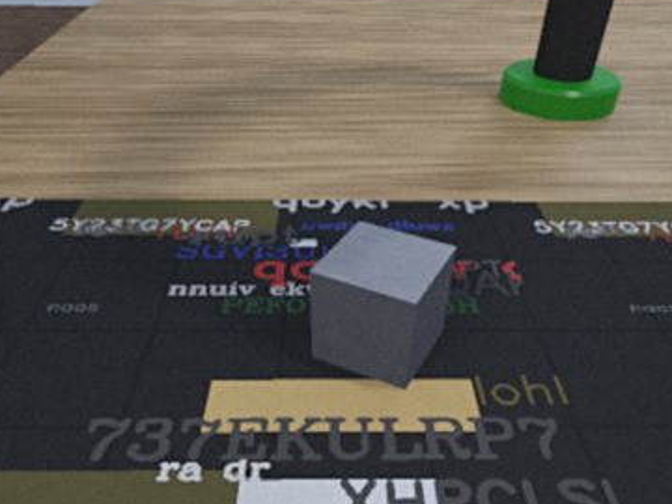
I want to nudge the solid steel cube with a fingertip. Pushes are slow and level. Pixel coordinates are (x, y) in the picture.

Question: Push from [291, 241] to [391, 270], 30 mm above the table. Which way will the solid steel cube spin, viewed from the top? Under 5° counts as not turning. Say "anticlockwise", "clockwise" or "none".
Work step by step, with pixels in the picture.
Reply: In the picture, it goes mostly right.
The center of mass is at [382, 303]. Projected to the push's height, it's at [383, 283].
The push's line passes above the center of mass.
Pushing right, above the center of mass, turns it clockwise.
Answer: clockwise
